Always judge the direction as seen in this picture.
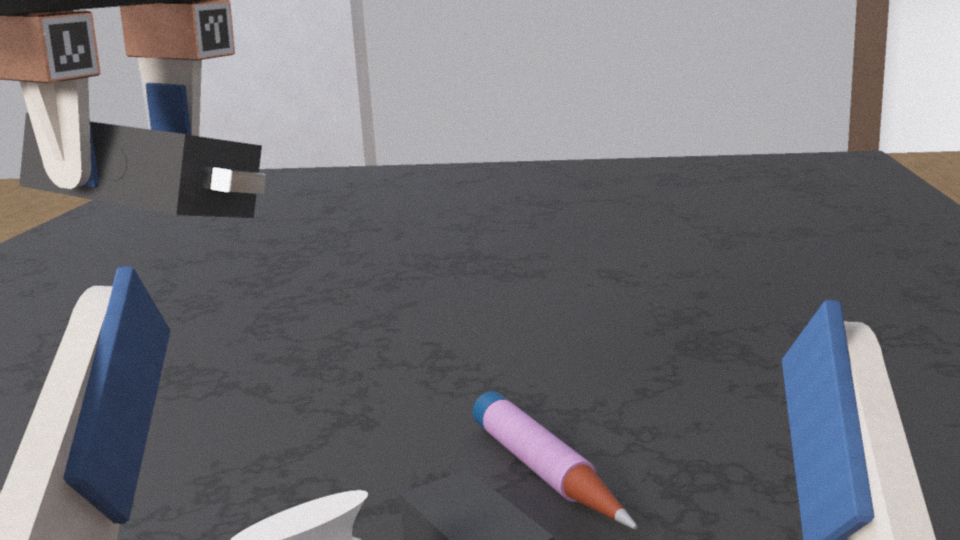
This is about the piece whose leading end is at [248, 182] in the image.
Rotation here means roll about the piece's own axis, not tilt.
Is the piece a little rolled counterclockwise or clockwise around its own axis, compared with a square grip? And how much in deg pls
Clockwise, 15.7 deg
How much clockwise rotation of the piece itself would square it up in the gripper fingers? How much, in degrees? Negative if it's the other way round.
-15.7
